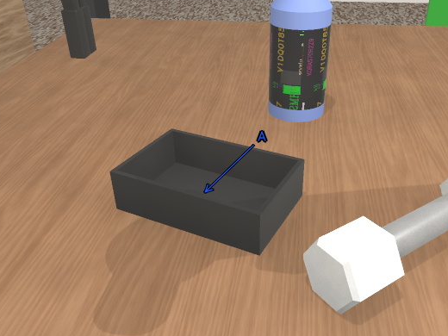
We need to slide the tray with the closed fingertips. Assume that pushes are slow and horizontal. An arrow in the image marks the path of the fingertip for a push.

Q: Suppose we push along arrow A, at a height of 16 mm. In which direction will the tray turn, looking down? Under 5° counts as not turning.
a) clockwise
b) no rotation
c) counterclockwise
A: b
